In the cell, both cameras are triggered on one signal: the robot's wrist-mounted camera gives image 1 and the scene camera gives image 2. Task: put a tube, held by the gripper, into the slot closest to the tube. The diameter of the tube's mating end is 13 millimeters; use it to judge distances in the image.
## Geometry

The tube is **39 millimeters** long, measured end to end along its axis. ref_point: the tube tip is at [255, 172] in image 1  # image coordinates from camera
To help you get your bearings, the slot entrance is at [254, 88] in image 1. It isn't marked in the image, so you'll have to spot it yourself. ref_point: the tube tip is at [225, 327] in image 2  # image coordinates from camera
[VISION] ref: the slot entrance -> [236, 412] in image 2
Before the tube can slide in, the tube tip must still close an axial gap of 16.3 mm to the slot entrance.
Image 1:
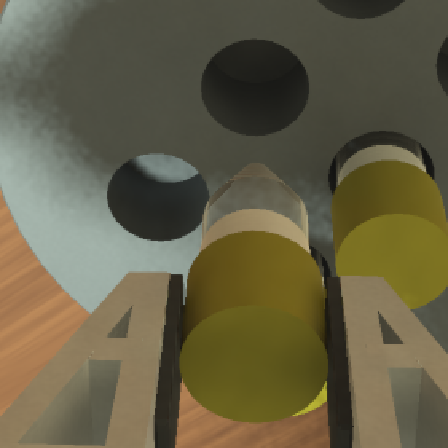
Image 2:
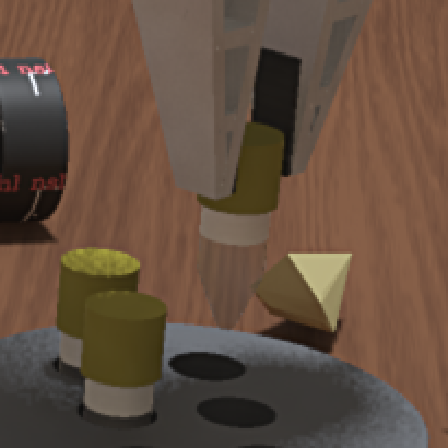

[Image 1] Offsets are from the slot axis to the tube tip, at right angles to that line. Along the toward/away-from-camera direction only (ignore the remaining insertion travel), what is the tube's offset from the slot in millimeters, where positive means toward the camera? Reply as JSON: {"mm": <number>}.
{"mm": -4.3}
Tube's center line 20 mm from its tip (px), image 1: [254, 259]
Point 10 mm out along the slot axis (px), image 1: [254, 121]
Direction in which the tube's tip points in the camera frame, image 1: [0.06, -0.45, 0.89]
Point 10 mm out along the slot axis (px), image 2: [241, 364]
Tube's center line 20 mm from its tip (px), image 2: [234, 229]
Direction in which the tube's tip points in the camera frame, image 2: [-0.07, 0.96, 0.27]
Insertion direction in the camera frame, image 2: [-0.07, 0.96, 0.27]
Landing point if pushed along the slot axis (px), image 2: [218, 405]
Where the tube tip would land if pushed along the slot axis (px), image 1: [256, 115]
